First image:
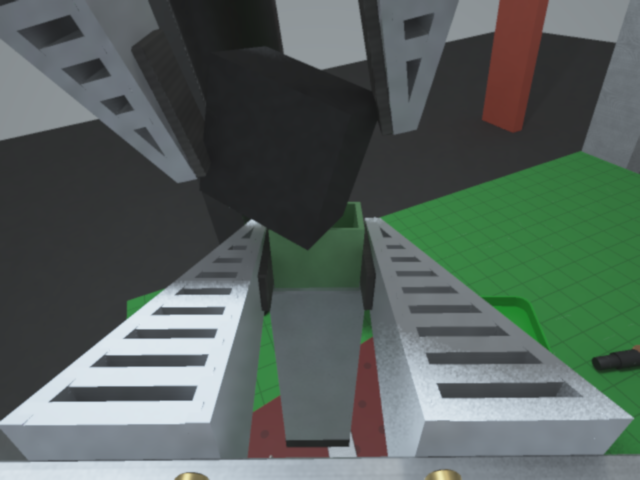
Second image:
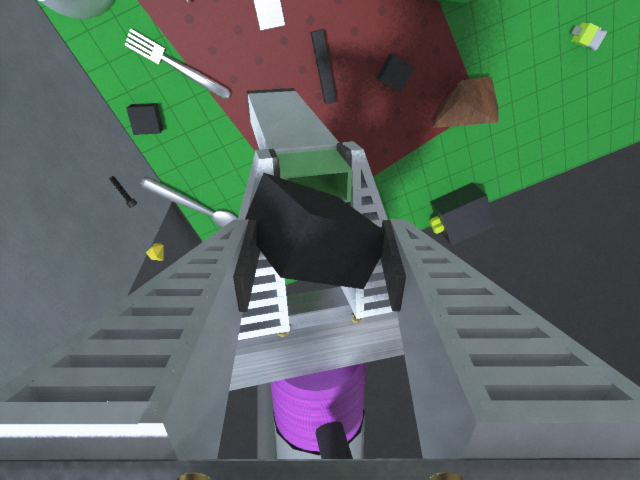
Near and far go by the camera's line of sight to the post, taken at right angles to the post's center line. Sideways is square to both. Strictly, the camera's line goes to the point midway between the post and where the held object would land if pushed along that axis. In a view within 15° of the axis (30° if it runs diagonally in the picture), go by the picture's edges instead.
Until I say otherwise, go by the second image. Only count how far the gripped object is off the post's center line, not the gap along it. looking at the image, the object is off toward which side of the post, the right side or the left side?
the left side
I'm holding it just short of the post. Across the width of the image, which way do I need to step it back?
To the right.
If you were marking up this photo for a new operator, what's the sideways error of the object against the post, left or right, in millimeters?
Left, 11 mm
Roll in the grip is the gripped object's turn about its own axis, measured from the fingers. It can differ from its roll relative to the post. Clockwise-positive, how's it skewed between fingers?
+28°
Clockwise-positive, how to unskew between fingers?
-28°
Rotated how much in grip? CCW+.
-28°
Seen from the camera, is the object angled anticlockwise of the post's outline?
No
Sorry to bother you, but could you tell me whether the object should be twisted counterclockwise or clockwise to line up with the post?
Counterclockwise
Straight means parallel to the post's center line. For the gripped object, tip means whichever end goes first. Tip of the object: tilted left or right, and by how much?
Left by 14°
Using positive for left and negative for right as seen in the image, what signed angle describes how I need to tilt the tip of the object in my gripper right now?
-14°
